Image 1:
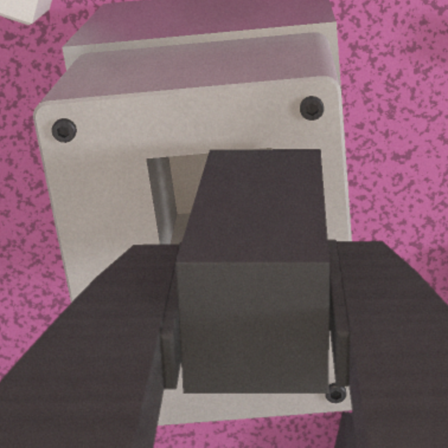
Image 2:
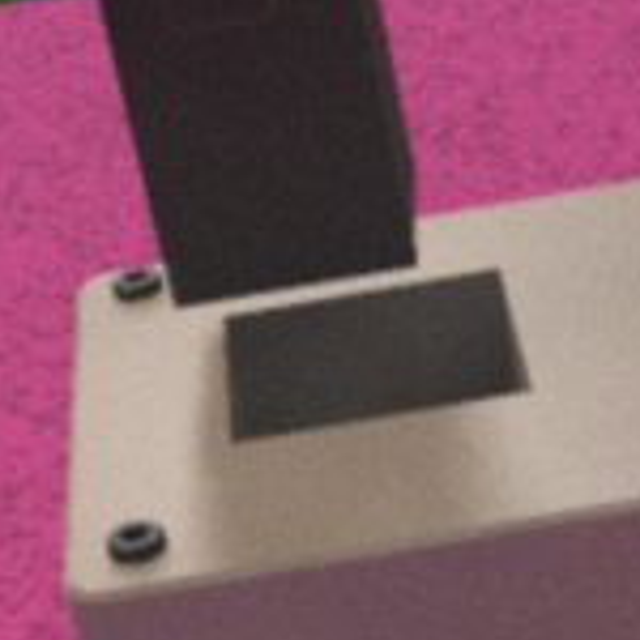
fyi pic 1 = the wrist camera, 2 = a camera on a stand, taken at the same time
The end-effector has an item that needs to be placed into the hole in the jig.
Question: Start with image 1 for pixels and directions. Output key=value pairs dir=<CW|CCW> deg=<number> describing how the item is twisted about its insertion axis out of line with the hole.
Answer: dir=CW deg=4
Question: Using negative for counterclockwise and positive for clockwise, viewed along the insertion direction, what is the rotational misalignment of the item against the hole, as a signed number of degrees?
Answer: +4°
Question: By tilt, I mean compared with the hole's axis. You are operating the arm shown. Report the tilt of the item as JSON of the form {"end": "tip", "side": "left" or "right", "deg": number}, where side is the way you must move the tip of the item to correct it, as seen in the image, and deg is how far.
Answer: {"end": "tip", "side": "left", "deg": 2}
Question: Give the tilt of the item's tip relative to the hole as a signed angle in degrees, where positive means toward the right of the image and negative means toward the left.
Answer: +2°
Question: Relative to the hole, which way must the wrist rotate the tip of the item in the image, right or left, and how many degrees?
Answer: Left, 2 degrees
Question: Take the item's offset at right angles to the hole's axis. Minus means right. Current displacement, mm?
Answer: -9 mm
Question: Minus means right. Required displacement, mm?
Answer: 9 mm
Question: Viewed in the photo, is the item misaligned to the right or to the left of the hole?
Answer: Right
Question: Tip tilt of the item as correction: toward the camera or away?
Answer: As correction, the tip should be tilted 2° toward the camera.
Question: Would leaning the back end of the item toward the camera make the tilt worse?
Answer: Yes
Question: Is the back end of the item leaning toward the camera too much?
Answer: Yes
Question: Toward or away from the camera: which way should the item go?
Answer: Away from the camera
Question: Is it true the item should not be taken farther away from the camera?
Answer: No
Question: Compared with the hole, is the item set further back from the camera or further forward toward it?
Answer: Further forward
